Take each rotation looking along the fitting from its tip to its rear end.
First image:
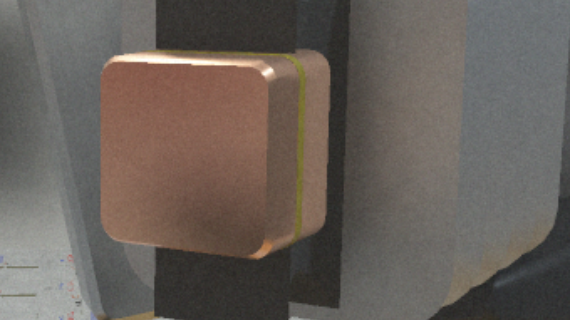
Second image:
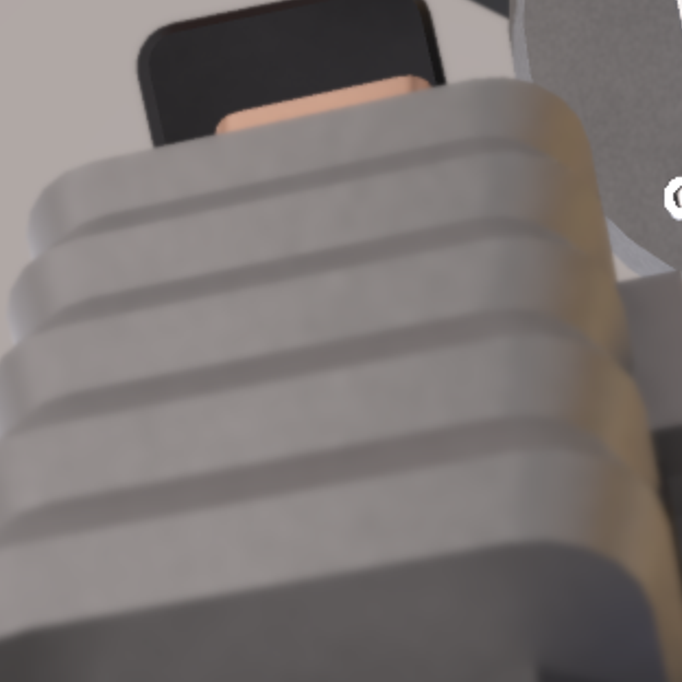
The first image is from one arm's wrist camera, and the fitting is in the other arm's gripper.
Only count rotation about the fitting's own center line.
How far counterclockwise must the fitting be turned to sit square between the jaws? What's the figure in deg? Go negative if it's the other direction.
14
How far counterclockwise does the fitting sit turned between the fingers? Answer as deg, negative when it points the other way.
-14
